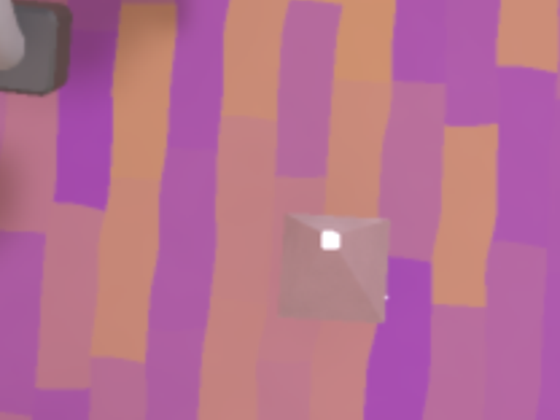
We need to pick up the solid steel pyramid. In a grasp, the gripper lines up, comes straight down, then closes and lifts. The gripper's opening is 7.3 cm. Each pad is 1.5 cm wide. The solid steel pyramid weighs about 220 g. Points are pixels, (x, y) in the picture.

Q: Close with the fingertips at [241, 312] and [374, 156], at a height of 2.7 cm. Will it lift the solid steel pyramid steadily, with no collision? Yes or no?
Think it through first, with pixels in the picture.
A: Way in: clear.
The fingers overlap it by 2.2 cm from their tips.
They meet a corner or a slope.
That's too steep for friction to hold.
Answer: No
